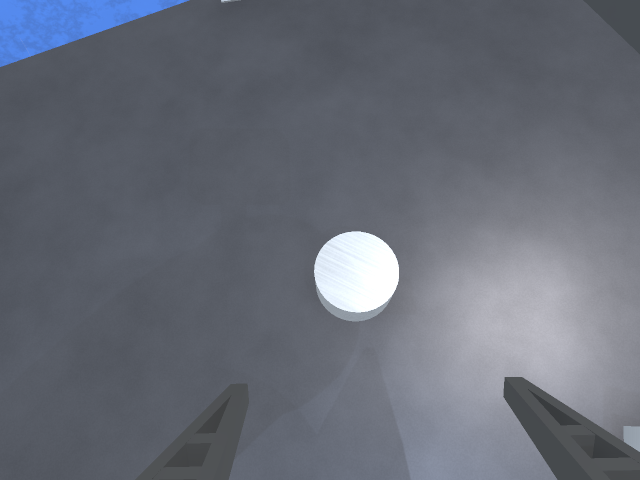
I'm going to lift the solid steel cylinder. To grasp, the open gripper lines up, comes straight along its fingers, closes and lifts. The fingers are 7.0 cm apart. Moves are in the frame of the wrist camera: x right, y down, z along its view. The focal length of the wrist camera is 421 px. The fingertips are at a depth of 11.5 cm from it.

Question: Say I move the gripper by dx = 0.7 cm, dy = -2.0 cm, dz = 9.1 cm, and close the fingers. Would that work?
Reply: No

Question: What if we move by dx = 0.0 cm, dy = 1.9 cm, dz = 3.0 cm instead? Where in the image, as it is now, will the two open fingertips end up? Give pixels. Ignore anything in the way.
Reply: [262, 415] and [464, 410]

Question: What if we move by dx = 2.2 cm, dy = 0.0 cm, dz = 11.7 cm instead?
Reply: [323, 316] and [450, 312]

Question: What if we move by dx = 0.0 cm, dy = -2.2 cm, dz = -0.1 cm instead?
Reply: [247, 313] and [505, 306]

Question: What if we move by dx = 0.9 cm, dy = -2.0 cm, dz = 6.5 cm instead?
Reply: [295, 291] and [459, 286]

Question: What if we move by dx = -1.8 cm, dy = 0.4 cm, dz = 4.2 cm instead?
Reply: [218, 362] and [405, 358]

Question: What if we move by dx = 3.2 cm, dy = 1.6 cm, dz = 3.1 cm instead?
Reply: [353, 405] and [555, 400]
